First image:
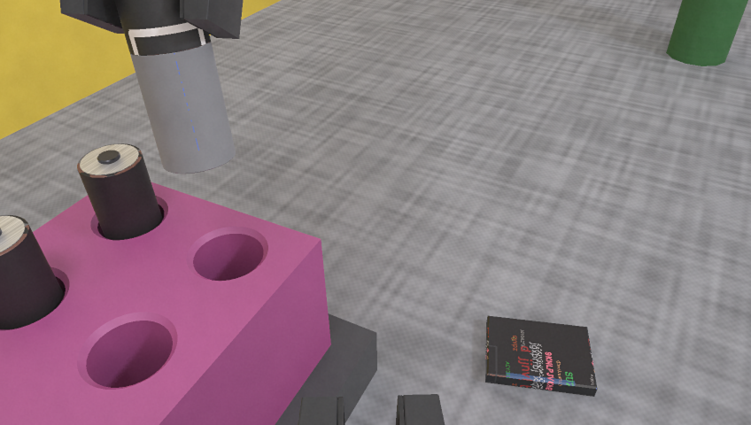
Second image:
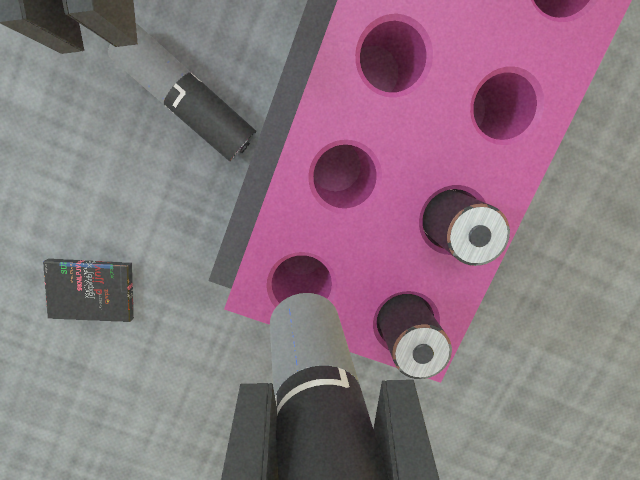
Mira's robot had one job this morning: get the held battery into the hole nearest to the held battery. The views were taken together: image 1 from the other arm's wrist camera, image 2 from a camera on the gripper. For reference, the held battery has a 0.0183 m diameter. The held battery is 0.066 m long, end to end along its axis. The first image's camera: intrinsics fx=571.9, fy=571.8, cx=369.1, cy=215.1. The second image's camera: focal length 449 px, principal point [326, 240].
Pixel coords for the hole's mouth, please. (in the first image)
[227, 252]

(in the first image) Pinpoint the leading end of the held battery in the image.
[200, 159]

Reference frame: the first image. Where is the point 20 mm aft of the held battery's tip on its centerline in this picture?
[180, 82]

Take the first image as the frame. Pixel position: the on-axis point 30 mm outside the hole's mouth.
[207, 167]

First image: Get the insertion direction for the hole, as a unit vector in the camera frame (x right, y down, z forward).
[0.02, 0.78, 0.63]

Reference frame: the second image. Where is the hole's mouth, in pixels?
[301, 285]

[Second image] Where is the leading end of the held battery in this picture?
[304, 322]

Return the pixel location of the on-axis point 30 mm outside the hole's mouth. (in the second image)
[301, 323]

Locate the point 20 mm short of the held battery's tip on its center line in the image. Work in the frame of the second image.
[313, 372]

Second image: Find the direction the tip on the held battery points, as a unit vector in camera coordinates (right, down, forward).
[-0.15, -0.40, 0.90]

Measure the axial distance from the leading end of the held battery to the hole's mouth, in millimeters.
33.5

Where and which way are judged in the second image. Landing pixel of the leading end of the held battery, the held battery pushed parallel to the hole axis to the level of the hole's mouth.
[303, 280]

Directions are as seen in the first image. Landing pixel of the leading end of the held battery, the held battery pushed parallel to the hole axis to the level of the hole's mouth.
[223, 256]

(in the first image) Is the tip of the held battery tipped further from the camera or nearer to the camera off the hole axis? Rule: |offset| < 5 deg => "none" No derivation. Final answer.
Nearer

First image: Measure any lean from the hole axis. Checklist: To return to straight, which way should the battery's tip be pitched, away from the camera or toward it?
The tip should be pitched 11.5° away from the camera.

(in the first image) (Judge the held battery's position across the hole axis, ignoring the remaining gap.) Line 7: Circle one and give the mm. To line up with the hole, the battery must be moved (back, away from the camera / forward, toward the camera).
Back, away from the camera, 1.3 mm

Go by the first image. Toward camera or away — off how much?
1.3 mm toward the camera.

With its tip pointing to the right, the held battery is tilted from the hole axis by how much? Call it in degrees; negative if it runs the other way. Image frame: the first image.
0.7

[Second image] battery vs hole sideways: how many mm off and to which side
0.7 mm, right

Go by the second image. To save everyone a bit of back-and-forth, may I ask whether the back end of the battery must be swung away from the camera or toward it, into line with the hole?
Toward

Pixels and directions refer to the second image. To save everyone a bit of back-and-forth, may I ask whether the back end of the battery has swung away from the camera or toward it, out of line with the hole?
Away
